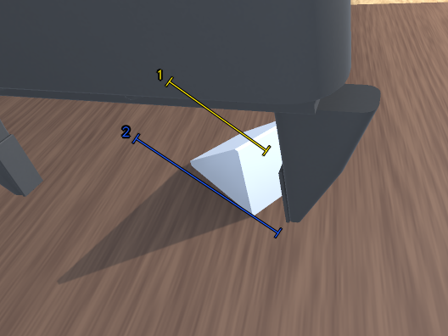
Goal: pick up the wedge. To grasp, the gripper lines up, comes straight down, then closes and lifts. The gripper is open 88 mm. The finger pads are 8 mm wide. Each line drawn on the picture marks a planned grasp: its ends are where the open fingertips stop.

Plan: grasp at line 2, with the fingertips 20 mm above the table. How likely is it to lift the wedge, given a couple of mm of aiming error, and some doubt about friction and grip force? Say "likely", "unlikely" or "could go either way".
unlikely
